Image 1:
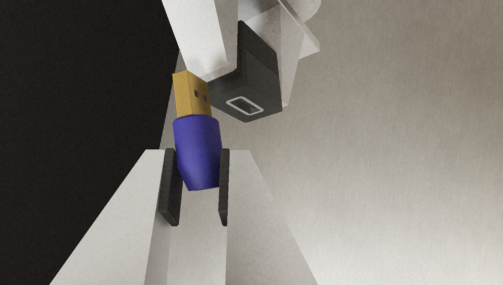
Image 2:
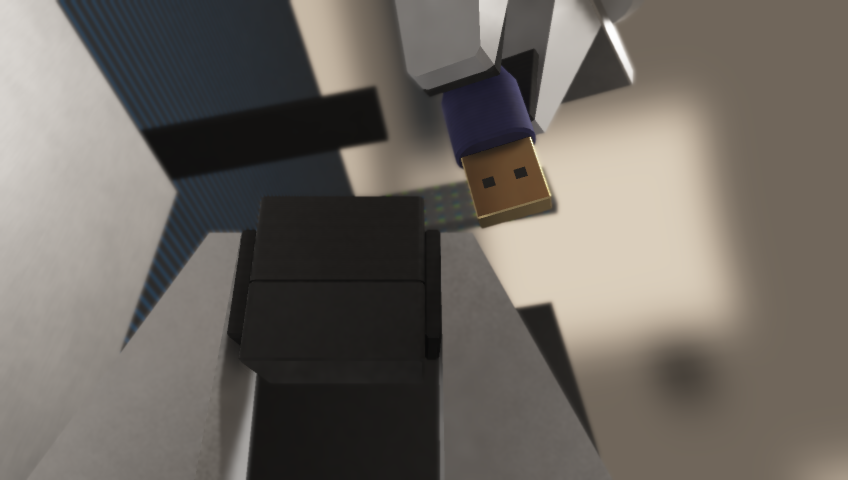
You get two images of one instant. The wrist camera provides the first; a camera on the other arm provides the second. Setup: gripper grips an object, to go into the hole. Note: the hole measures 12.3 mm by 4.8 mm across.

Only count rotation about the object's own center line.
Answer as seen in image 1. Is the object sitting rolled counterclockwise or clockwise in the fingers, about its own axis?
counterclockwise
